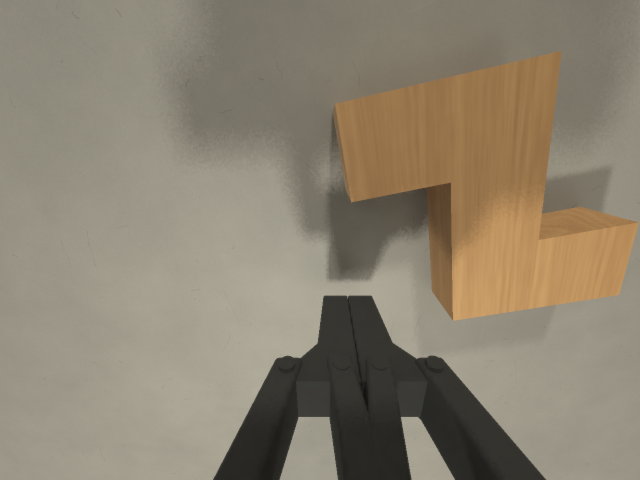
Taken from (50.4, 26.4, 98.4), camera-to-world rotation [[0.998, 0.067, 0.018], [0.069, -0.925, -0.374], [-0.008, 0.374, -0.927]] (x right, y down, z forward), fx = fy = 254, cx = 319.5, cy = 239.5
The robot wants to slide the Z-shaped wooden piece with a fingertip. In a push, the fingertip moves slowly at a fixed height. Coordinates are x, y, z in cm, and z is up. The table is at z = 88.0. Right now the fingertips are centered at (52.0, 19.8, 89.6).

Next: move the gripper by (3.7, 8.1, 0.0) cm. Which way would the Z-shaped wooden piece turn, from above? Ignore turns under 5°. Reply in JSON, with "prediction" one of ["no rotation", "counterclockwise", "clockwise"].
{"prediction": "clockwise"}

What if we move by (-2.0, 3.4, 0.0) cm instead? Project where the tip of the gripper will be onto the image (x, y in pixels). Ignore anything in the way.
(304, 229)

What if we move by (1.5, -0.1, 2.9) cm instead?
(402, 371)

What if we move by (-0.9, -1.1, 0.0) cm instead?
(323, 329)

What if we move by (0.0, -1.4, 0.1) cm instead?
(344, 338)
